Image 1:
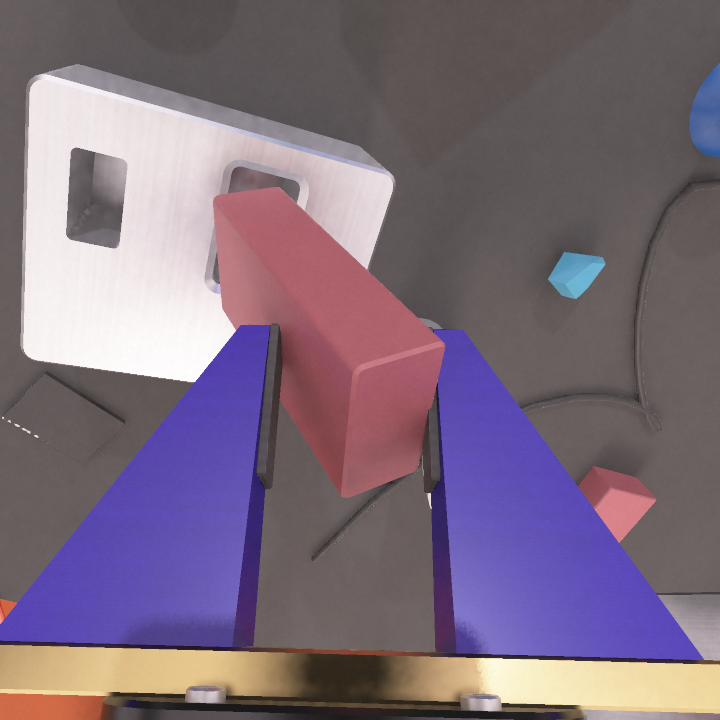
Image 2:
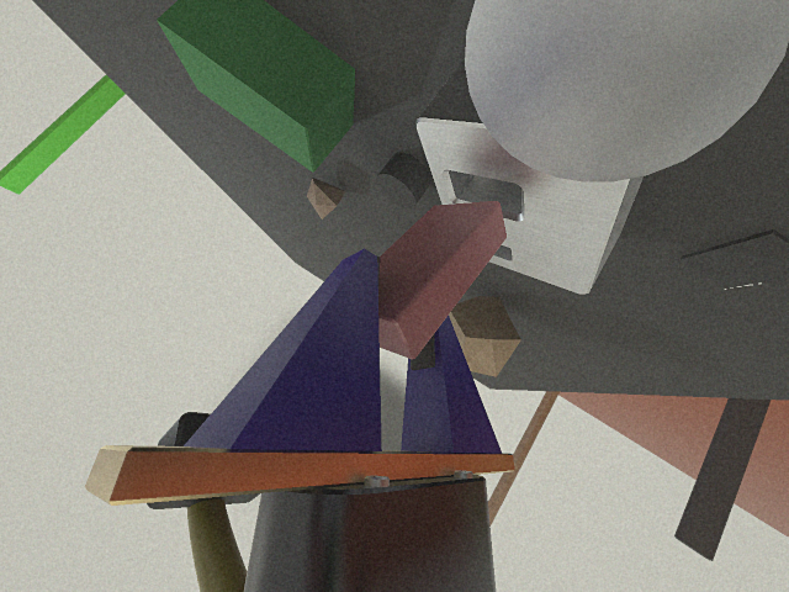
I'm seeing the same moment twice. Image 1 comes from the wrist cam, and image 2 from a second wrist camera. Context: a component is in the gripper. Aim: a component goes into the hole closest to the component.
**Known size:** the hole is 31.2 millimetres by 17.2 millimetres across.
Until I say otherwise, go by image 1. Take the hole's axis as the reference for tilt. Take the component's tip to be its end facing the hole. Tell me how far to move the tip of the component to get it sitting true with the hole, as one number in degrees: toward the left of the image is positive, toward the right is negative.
-17°

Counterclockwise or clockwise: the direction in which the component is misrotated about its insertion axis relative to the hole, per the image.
counterclockwise

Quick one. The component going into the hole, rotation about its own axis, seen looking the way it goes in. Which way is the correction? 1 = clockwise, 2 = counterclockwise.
1

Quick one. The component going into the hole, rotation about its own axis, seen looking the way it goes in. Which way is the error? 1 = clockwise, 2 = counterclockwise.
2

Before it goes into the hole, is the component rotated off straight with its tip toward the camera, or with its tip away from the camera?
It's rotated with its tip toward the camera.

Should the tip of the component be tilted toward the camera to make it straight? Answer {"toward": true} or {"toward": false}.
{"toward": false}

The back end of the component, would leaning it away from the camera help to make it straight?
No

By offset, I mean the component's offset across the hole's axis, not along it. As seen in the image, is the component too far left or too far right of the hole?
Too far left

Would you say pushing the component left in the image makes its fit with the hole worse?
Yes
